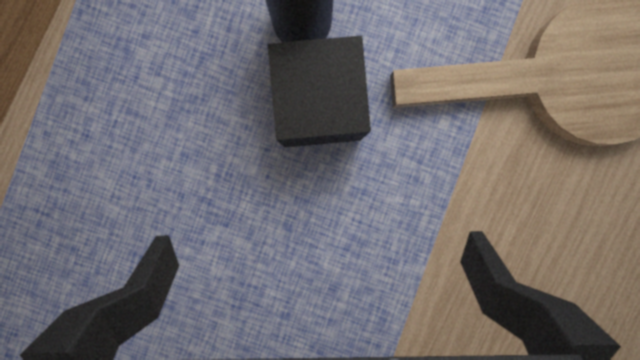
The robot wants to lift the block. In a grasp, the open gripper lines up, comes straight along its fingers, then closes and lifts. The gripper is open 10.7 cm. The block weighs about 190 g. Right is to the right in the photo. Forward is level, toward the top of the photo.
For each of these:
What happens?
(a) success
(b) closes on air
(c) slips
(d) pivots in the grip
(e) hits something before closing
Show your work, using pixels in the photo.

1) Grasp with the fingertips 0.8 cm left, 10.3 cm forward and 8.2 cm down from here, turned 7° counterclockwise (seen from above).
Open fingertips: (217, 60) and (395, 37)
Their height above the table: 7.2 cm
Way in: clear.
Between the pads: nothing. They close 1.3 cm short of it.
Answer: b
